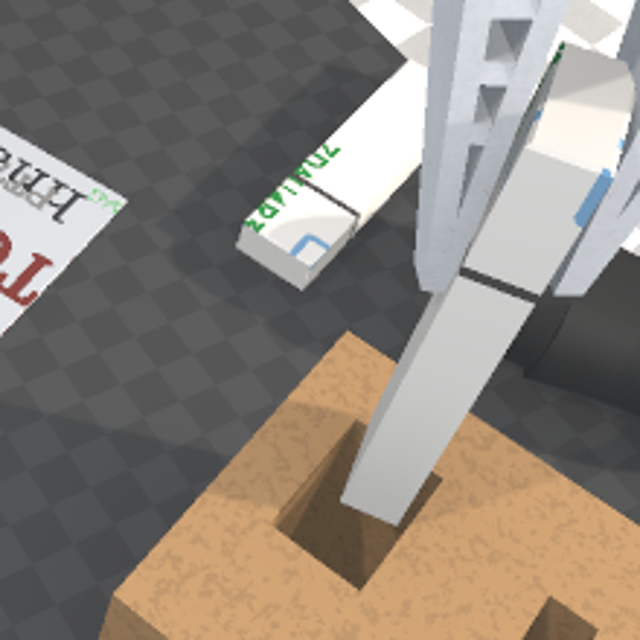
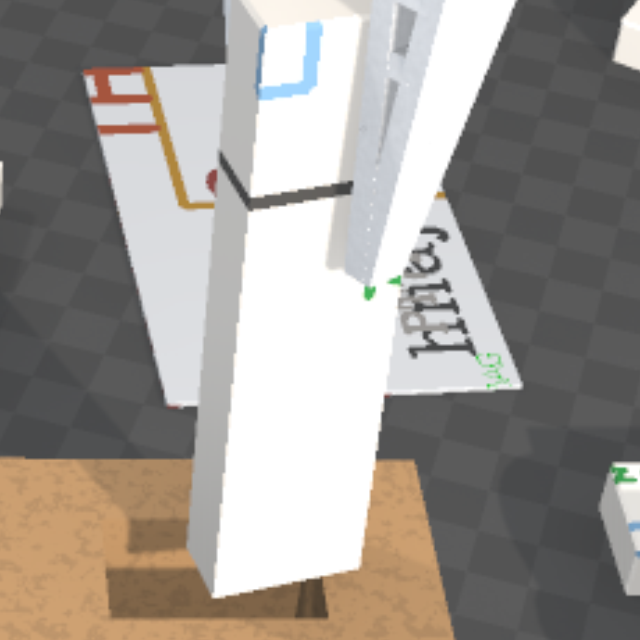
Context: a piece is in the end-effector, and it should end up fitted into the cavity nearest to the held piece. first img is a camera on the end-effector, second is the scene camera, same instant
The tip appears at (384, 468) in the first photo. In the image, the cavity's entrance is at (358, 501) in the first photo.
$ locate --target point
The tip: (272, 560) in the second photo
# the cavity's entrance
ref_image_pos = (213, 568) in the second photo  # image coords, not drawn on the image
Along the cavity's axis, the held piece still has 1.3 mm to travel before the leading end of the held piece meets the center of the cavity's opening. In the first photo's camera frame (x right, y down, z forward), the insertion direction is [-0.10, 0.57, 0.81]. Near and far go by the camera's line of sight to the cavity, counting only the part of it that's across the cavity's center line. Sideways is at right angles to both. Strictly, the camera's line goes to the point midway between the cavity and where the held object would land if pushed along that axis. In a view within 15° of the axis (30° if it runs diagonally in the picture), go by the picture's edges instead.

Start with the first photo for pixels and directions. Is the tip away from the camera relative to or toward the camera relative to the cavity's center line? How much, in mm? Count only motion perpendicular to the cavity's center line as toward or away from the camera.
away, 6.5 mm
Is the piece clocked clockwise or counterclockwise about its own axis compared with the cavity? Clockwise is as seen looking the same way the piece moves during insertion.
counterclockwise
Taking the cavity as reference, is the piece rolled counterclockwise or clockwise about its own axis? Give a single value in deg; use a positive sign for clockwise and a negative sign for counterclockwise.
-14.5
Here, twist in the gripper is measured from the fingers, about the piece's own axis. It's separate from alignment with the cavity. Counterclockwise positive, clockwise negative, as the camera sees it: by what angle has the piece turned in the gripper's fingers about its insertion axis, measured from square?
-23.9°
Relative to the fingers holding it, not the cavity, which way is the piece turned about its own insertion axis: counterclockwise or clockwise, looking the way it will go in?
Clockwise
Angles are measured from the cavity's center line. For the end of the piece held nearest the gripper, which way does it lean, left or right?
left
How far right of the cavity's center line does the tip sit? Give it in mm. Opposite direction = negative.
0.6
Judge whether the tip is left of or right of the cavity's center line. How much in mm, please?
right, 0.6 mm
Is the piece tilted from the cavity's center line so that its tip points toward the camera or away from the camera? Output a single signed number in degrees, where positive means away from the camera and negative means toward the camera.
1.4
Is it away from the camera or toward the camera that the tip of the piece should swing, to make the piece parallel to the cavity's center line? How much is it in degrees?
toward, 1.4°
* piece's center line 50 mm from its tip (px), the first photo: (504, 253)
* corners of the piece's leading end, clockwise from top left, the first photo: (375, 416), (423, 436), (393, 523), (342, 501)
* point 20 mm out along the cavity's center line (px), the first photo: (402, 430)
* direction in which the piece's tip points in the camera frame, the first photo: [-0.06, 0.57, 0.82]
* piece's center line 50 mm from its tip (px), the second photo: (313, 197)
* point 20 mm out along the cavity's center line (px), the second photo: (230, 437)
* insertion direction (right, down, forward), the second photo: [-0.06, 0.73, 0.68]
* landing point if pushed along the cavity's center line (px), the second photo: (271, 568)
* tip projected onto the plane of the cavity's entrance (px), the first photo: (381, 472)
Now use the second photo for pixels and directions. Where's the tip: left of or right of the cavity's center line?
right
